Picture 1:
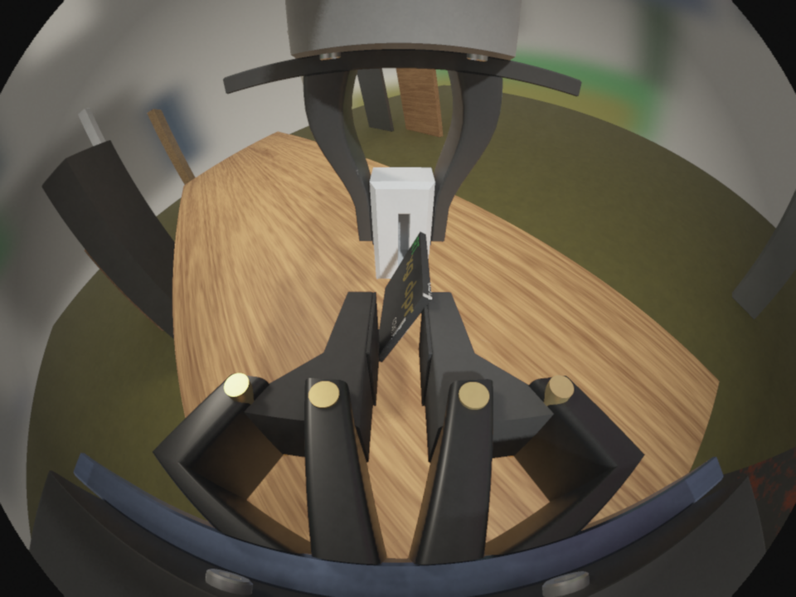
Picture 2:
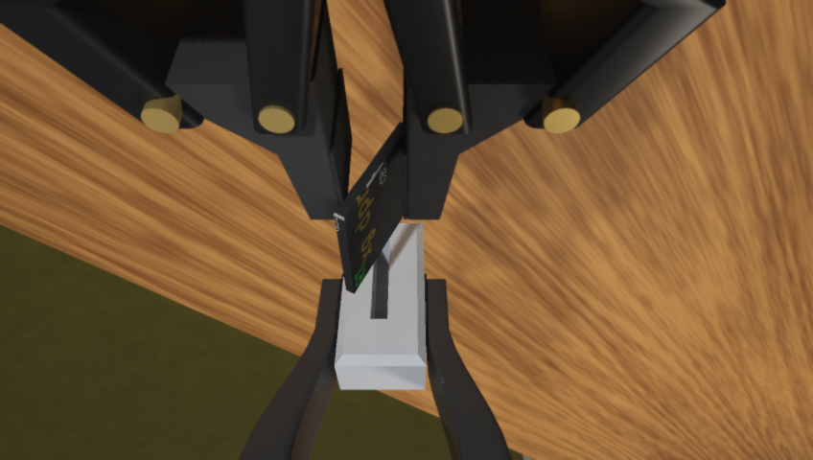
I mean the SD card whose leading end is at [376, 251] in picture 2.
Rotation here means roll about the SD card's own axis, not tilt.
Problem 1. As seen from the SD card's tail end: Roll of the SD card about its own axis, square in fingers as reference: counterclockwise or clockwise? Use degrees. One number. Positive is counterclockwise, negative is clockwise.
-27
